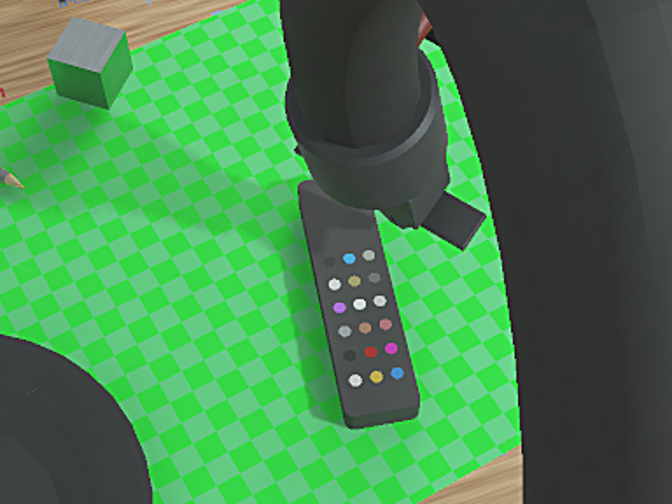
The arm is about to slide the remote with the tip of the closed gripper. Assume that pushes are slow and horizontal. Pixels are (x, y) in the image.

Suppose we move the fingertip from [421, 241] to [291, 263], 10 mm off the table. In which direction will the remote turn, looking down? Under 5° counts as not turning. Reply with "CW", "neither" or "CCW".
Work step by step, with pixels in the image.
In the image, it goes mostly left.
The center of mass is at [355, 294].
The push's line passes above the center of mass.
Pushing left, above the center of mass, turns it counterclockwise.
Answer: CCW
